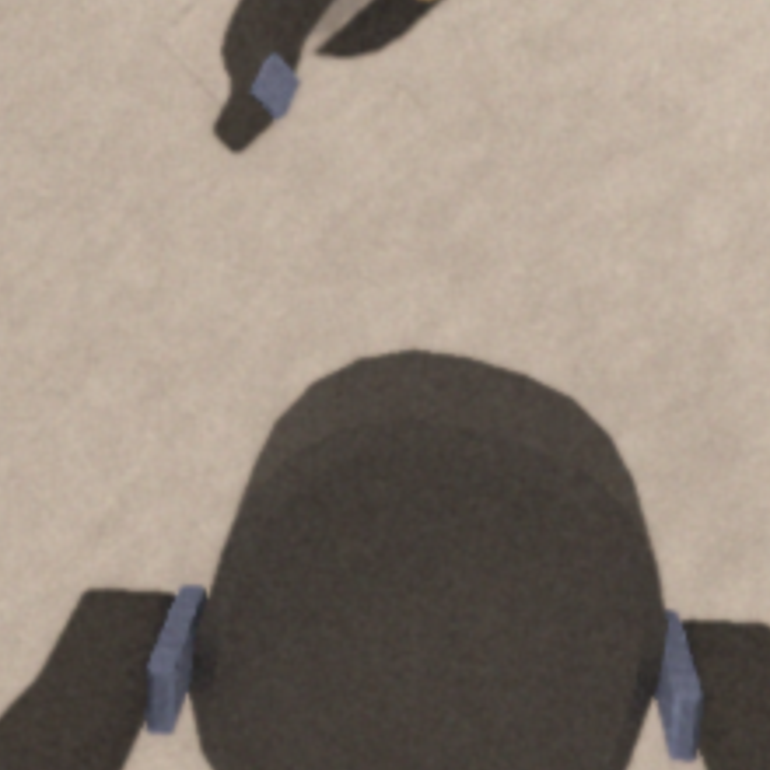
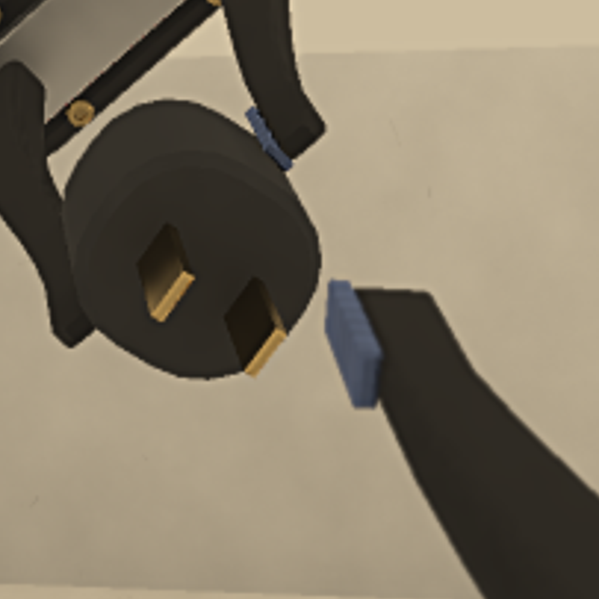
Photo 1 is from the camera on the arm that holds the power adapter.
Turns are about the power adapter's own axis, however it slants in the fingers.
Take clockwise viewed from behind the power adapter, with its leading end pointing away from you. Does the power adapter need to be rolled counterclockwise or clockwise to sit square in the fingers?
Counterclockwise
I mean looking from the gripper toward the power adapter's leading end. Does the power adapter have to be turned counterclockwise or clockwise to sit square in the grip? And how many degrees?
14 degrees counterclockwise
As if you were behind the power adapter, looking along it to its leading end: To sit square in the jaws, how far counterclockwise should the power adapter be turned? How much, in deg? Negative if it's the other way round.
14
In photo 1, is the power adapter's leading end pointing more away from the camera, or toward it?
Away
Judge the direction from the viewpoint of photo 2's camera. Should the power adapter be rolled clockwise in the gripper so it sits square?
Yes
